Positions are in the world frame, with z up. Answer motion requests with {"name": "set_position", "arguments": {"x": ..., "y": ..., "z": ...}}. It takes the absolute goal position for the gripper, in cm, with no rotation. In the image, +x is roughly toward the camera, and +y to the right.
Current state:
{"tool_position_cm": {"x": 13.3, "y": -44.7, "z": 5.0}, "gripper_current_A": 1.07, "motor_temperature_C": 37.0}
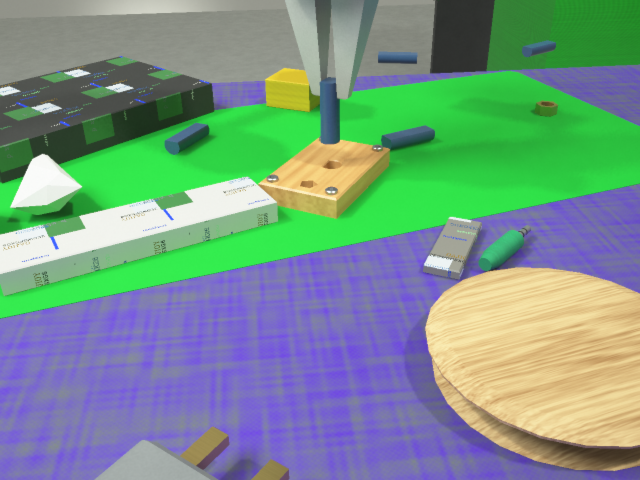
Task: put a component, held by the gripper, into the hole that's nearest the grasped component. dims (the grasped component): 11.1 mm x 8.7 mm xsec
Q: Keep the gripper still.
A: {"name": "set_position", "arguments": {"x": 13.3, "y": -44.7, "z": 5.0}}
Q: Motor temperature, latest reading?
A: 37.0 C
